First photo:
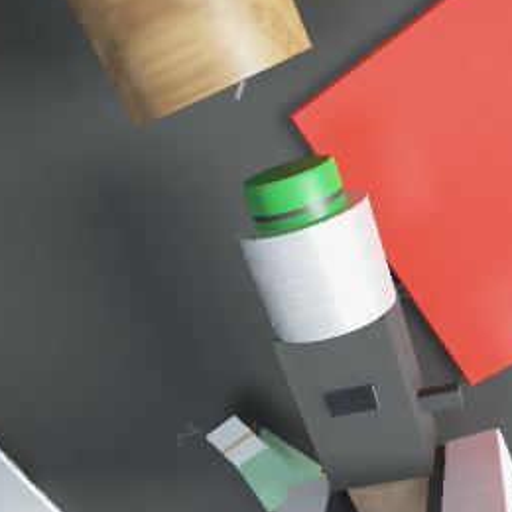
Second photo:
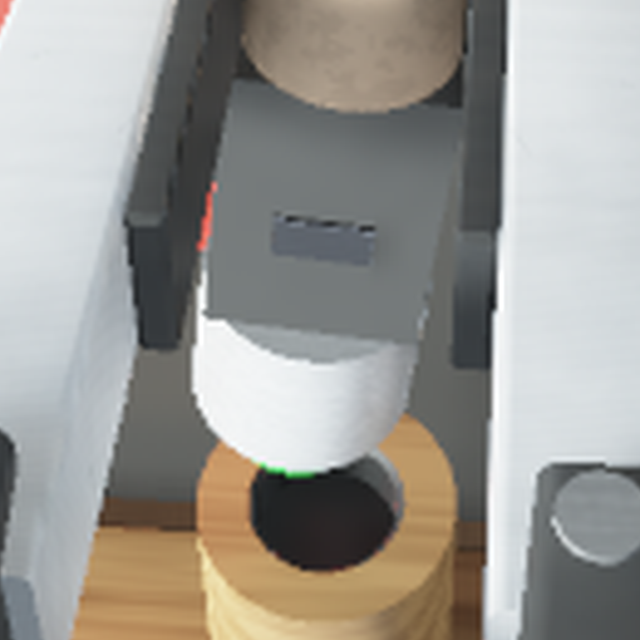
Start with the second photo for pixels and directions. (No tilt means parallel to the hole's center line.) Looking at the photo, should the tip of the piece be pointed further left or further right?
It should be pointed further right.
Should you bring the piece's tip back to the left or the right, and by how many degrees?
The right, 7°
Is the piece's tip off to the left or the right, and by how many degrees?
The left, 7°
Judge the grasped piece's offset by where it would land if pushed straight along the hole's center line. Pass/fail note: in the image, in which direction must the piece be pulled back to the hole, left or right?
Right
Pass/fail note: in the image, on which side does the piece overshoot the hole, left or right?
Left
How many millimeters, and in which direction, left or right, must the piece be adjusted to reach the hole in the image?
2.4 mm, right
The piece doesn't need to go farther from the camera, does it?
No, it doesn't.
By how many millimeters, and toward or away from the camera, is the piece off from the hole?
1.6 mm away from the camera.
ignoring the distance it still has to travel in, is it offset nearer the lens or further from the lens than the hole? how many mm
further from the lens, 1.6 mm
